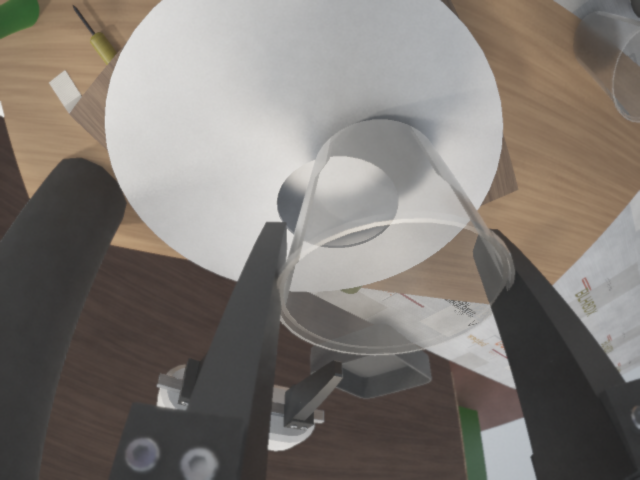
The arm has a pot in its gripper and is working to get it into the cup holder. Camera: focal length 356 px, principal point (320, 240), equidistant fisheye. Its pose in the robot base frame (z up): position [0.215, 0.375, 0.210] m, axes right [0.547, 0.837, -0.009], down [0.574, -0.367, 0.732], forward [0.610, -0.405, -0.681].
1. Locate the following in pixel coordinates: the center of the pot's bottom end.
(376, 175)
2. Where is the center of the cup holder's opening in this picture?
(337, 207)
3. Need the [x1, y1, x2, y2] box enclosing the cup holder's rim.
[276, 156, 398, 248]
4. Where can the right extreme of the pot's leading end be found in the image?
(438, 170)
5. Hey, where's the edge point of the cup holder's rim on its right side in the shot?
(398, 201)
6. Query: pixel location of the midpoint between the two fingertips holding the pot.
(386, 237)
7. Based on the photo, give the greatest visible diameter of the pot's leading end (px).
126
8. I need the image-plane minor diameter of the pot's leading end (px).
100
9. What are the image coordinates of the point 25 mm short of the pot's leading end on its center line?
(385, 225)
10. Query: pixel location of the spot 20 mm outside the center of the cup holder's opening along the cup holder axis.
(339, 244)
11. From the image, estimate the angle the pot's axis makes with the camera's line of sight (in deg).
38
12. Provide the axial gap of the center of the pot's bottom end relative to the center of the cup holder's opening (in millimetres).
5.5
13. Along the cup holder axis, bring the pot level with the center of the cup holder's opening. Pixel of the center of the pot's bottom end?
(375, 166)
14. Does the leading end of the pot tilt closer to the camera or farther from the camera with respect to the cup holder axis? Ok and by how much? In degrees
1 degree closer
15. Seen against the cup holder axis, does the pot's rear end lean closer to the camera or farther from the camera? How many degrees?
1 degree farther
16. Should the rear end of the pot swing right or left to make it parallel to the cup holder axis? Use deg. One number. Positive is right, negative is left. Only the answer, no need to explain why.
0
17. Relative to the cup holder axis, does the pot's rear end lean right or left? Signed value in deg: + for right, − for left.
0
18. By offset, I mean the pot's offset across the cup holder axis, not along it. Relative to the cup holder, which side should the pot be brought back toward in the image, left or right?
Left
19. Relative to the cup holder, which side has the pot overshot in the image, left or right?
Right
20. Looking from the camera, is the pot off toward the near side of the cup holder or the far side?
Near side
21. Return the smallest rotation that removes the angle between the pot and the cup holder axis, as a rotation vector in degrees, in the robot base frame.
[-1, -1, 0]
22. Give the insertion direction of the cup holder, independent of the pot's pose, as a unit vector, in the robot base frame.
[0.00, 0.00, -1.00]
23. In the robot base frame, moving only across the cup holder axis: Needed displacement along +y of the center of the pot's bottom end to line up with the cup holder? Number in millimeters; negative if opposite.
-22.1
